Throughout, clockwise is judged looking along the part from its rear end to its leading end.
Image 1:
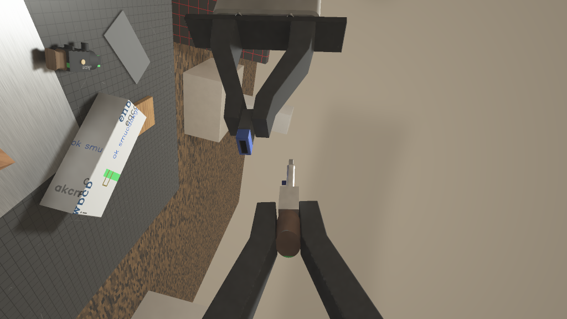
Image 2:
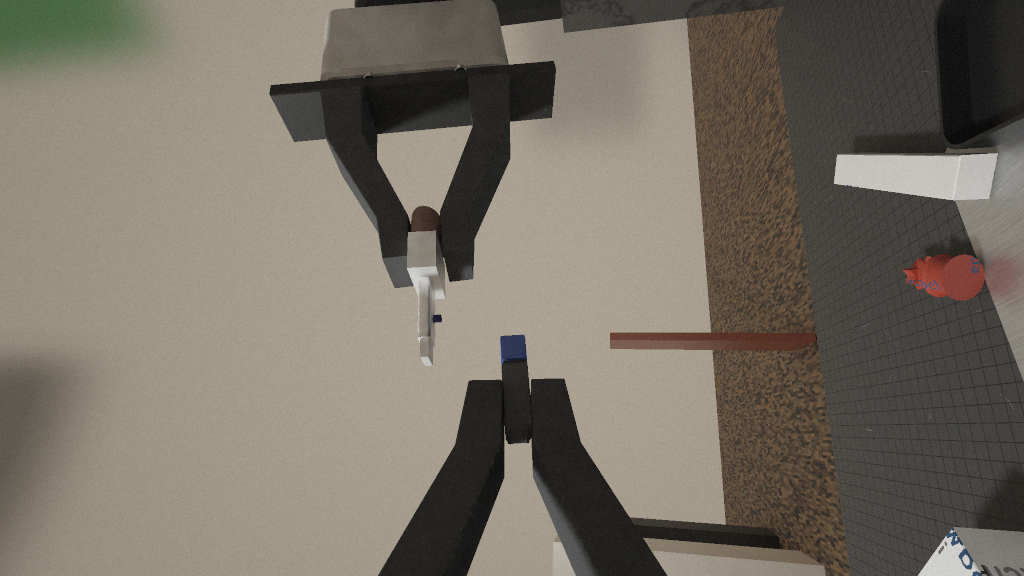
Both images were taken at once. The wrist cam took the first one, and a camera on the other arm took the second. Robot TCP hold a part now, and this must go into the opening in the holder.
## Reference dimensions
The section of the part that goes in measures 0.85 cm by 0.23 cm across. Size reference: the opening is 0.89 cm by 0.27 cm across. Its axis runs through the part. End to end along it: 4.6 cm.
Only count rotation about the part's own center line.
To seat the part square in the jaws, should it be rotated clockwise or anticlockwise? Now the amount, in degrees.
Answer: 0 deg
